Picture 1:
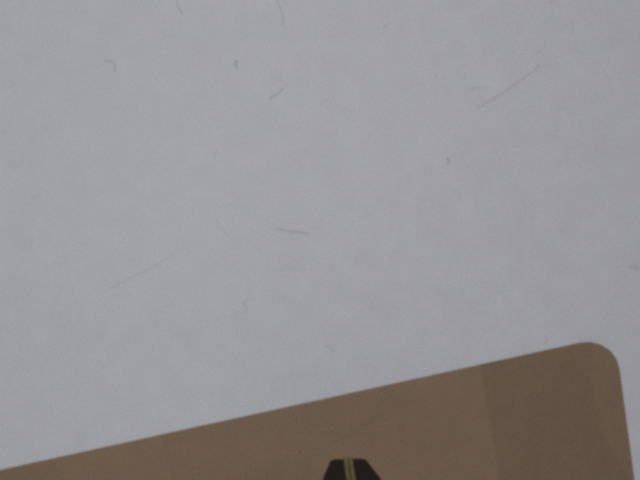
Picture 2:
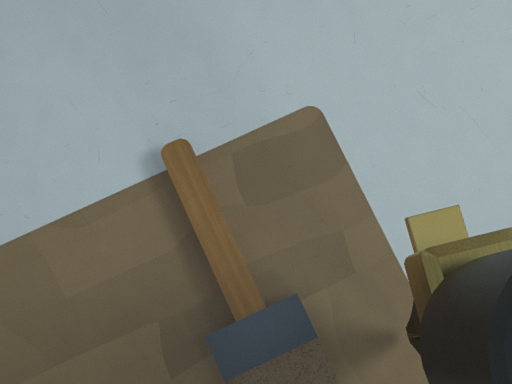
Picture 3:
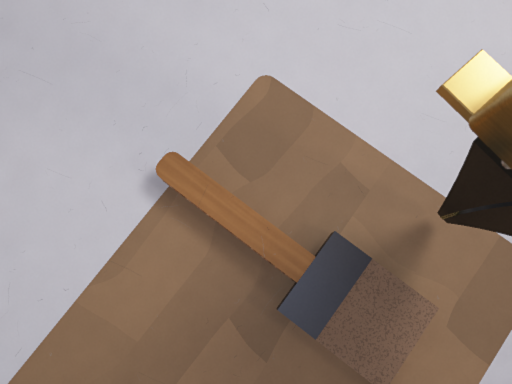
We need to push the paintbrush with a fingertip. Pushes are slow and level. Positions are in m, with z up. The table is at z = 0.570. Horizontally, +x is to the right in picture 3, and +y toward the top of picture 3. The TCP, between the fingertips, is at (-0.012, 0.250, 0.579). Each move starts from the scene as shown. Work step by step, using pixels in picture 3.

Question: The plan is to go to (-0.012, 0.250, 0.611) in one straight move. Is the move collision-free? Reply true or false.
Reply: Path of the gripper's tip: (444, 215) to (471, 206)
Height above the table: 0.009 m to 0.041 m
Nothing is in the way.
Answer: true

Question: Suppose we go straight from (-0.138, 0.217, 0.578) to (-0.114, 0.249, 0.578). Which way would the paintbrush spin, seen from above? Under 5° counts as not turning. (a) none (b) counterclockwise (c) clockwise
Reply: Center of mass: (309, 273)
Path: (229, 272) to (271, 216)
Looking along the push, its line passes 0.037 m left of the center of mass.
Pushing on the left turns it clockwise.
Answer: c
